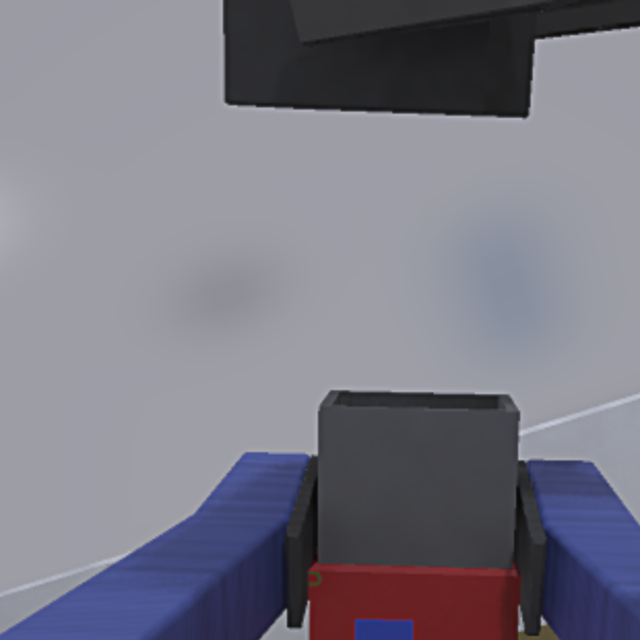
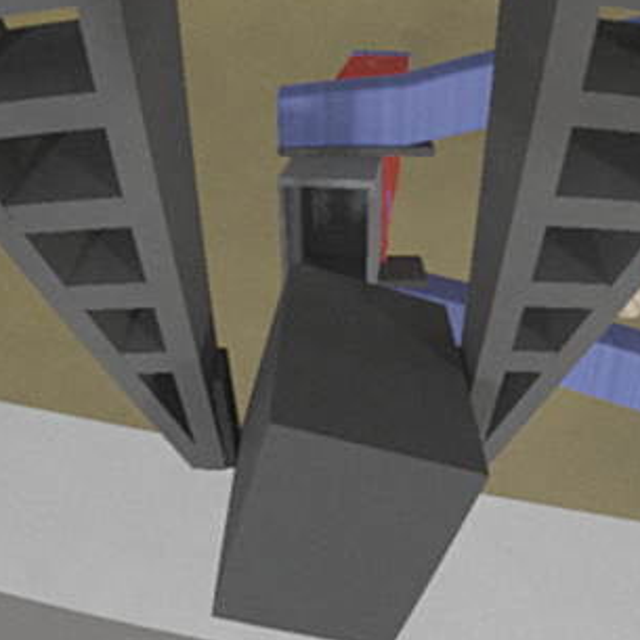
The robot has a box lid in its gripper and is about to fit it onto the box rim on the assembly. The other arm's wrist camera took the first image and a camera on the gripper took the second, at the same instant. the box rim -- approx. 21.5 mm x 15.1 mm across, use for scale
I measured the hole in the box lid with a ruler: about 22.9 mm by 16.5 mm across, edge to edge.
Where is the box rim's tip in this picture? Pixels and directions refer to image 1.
(419, 400)
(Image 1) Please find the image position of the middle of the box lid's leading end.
(383, 112)
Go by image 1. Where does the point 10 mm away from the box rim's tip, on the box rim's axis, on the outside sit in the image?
(421, 311)
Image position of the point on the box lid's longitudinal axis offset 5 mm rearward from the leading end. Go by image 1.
(385, 59)
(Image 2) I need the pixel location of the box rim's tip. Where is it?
(326, 242)
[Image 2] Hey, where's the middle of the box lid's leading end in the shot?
(337, 369)
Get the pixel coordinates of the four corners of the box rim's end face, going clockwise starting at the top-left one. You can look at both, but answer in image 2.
(277, 178), (374, 181), (372, 303), (283, 298)
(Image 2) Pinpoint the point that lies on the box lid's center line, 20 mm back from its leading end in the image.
(337, 467)
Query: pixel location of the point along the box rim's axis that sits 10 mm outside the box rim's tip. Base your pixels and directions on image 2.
(317, 268)
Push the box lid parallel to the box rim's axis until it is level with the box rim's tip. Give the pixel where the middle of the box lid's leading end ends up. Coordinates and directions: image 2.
(360, 268)
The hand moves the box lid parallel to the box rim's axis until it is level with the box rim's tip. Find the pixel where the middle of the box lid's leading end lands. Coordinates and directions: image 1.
(378, 405)
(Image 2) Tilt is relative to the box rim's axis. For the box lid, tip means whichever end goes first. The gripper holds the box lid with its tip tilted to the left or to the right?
The tip is tilted to the left.
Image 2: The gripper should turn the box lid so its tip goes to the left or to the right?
So the tip goes to the right.
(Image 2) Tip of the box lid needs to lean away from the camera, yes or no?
No
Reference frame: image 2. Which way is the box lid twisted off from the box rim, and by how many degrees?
Clockwise, 17°
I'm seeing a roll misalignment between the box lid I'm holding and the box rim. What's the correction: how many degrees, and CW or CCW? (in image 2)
17° CCW
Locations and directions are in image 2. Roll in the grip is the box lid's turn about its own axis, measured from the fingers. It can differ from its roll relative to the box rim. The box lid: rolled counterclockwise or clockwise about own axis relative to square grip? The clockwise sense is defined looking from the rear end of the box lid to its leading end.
clockwise
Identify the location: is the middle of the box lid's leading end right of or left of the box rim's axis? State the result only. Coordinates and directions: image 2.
right
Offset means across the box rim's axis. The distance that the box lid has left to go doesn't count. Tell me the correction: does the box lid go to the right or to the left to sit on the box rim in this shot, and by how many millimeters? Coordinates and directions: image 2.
To the left, 6.4 millimeters
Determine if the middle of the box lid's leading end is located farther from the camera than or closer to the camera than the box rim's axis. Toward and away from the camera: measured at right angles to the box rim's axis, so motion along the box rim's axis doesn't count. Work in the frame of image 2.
farther
